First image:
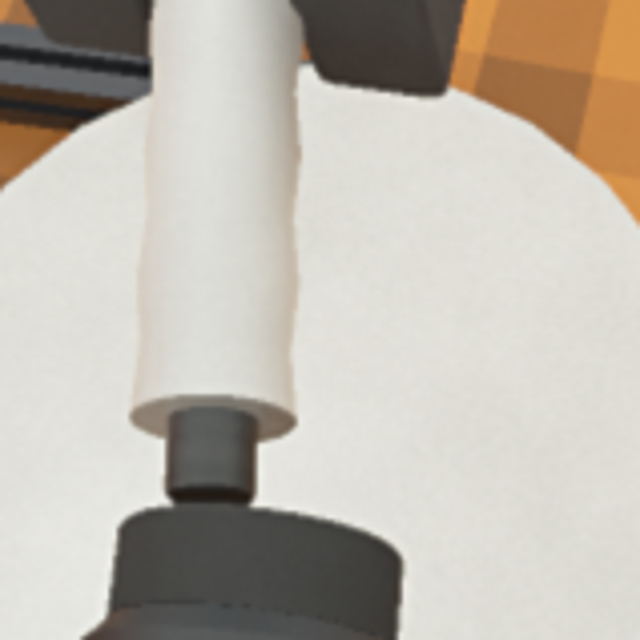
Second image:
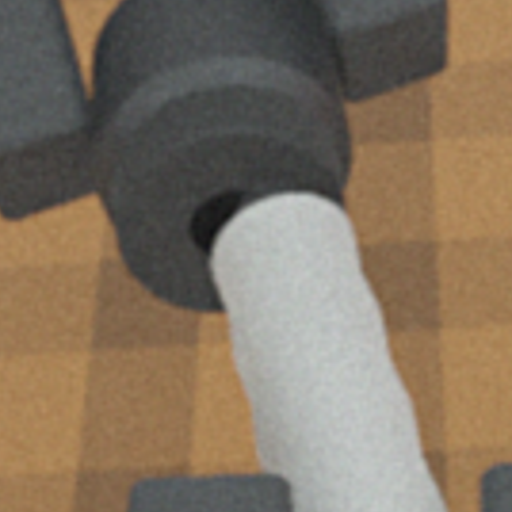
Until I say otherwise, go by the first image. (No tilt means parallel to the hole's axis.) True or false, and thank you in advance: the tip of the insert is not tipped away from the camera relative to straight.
True
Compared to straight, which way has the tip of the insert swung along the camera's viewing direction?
Toward the camera
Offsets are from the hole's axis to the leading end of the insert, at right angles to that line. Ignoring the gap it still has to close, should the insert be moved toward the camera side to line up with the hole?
No
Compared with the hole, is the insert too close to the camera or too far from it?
Too close
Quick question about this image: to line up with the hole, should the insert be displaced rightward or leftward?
It should be displaced rightward.
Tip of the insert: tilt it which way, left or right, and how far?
5° to the left
